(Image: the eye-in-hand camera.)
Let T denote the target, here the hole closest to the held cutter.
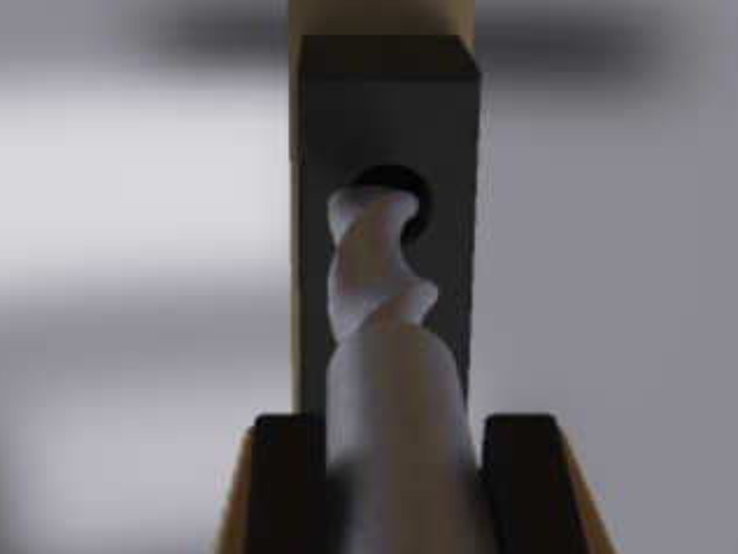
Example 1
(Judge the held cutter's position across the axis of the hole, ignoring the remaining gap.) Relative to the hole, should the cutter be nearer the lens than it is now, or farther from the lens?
Farther
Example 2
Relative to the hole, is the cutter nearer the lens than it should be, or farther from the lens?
Nearer
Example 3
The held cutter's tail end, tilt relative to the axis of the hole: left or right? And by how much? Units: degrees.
0.0 degrees
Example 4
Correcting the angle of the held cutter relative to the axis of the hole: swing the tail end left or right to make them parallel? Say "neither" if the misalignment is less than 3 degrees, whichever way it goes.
neither
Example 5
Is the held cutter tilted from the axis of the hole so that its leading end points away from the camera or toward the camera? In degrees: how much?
0.0 degrees
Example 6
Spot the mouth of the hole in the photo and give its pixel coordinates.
(389, 206)
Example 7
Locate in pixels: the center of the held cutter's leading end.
(372, 205)
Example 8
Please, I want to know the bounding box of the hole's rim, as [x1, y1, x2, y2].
[344, 164, 433, 248]
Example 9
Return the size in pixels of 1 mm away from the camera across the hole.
7.3
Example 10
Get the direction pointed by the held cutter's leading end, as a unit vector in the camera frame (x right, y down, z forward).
[0.00, -0.31, 0.95]
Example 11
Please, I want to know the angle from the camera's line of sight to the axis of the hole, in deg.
18.6 degrees
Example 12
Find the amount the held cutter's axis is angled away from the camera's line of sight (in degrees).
18.5 degrees
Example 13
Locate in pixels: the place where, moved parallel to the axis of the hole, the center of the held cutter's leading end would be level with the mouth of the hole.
(371, 194)
